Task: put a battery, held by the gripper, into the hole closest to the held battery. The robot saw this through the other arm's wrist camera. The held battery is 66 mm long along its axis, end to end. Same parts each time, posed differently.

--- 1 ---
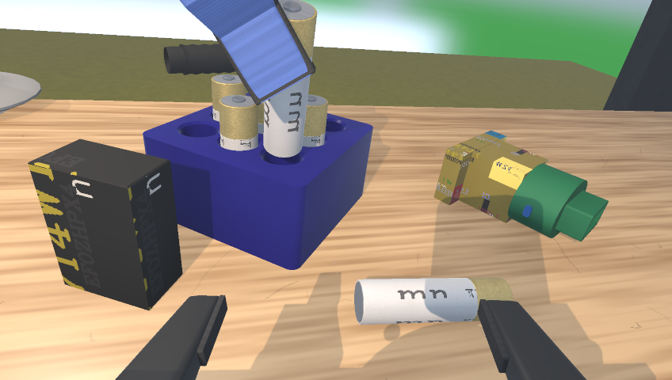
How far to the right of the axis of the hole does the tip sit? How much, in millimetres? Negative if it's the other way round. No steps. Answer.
0.0
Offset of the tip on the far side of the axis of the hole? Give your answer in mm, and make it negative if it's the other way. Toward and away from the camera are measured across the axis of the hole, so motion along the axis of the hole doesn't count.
-0.4
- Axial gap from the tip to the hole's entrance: 5.4 mm

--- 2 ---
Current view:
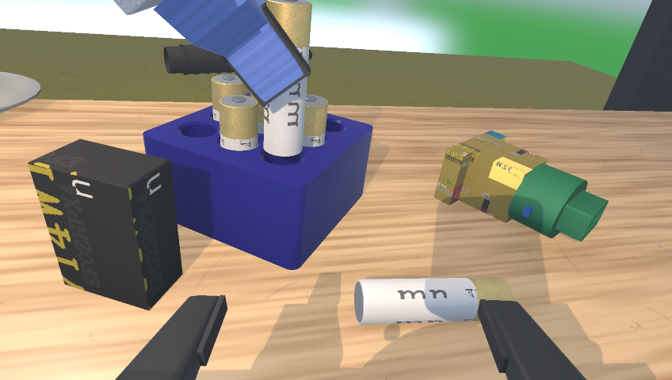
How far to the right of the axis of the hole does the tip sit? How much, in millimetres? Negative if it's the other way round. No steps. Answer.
0.1
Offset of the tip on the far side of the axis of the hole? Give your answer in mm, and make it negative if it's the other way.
-0.2
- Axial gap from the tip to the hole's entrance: 3.3 mm

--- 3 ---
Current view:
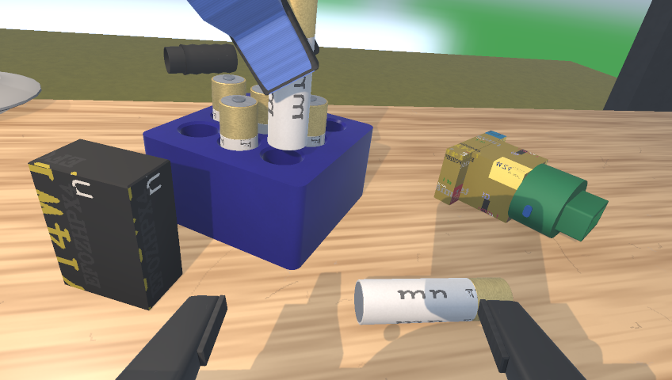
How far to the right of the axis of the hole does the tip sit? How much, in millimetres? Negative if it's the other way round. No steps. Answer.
2.0
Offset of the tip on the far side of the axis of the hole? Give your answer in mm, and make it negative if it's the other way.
-2.5
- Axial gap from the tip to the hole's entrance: 7.7 mm
